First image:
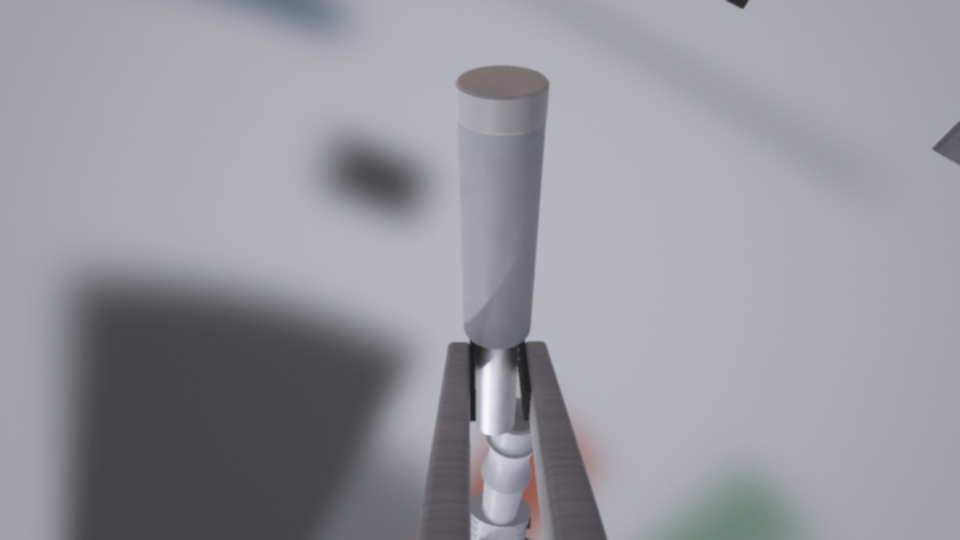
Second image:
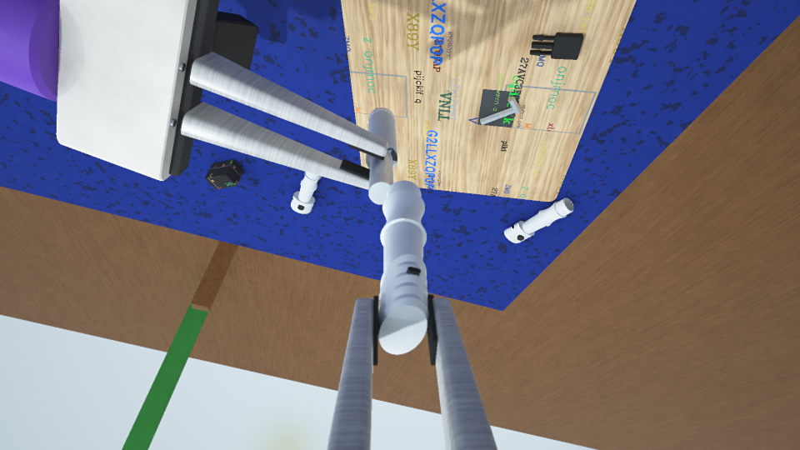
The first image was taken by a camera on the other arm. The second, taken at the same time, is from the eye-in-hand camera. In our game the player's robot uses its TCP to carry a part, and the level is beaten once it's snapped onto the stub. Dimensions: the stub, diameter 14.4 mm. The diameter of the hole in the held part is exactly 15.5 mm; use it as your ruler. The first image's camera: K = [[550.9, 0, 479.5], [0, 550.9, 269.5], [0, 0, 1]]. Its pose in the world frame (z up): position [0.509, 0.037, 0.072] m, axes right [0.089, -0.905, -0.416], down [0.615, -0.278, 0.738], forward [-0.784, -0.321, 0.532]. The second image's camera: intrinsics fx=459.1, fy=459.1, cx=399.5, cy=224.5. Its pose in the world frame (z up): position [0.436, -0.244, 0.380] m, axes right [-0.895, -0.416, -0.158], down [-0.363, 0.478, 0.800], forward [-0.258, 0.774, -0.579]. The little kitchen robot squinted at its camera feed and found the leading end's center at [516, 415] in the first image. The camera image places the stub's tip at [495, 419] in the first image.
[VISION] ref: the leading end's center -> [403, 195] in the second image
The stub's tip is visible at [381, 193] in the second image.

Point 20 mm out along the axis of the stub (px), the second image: [381, 211]

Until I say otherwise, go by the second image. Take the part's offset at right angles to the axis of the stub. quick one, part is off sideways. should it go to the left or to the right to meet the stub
to the left

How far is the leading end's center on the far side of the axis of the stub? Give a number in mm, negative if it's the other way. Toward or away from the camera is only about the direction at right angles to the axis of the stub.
-4

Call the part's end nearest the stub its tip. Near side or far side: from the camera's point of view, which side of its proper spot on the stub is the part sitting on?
Near side
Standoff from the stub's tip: 11 mm
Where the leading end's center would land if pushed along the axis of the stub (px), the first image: [517, 397]
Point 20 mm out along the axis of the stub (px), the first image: [494, 451]

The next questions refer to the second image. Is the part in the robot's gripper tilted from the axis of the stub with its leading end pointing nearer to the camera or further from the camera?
Nearer

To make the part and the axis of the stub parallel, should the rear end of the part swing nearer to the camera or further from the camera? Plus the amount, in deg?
Nearer, 4 degrees
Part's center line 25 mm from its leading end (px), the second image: [403, 221]

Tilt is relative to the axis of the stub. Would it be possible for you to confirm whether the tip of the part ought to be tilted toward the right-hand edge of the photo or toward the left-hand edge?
It ought to be tilted toward the left-hand edge.

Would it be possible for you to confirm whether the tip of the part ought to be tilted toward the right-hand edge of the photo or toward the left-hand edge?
It ought to be tilted toward the left-hand edge.
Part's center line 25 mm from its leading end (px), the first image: [509, 453]
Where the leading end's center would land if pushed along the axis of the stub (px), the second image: [403, 186]

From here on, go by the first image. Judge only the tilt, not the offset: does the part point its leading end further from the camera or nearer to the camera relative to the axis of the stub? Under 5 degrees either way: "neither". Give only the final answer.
neither

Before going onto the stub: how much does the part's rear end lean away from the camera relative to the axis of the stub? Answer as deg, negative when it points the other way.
-1
